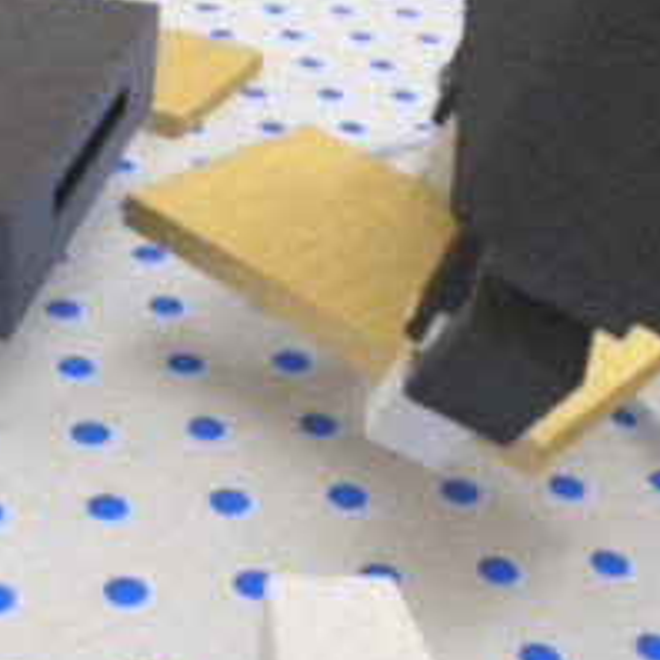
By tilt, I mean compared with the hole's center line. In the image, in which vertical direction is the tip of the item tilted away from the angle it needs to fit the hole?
Up

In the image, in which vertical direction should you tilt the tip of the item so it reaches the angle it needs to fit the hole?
Down

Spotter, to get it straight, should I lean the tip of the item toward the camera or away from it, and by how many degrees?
Toward the camera, 25°
